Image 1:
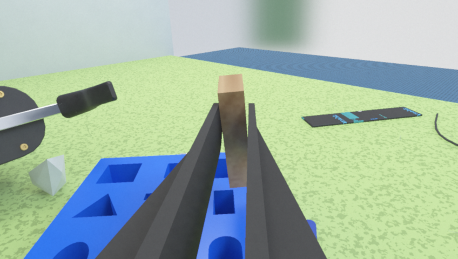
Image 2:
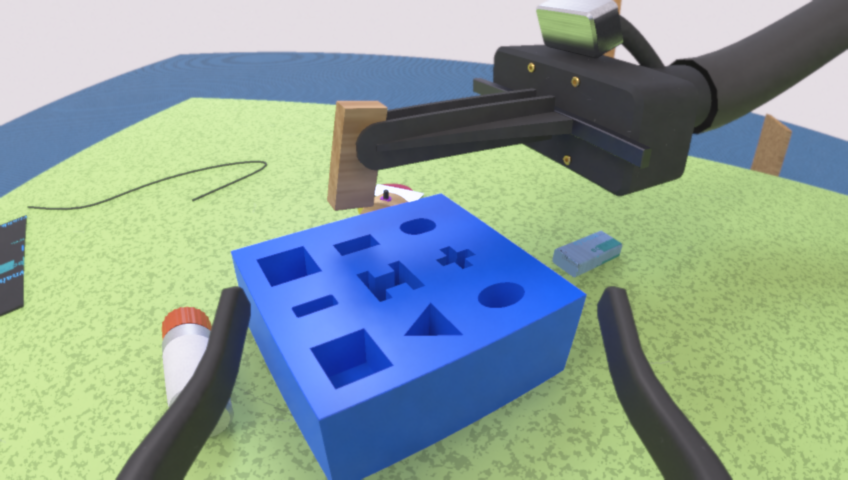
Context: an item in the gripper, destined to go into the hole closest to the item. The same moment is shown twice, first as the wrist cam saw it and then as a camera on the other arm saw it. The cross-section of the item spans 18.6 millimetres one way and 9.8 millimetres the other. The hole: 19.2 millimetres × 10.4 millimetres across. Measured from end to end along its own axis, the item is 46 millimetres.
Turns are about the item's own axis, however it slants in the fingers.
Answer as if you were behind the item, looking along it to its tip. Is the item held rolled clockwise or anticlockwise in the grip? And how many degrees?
anticlockwise, 3.9 deg
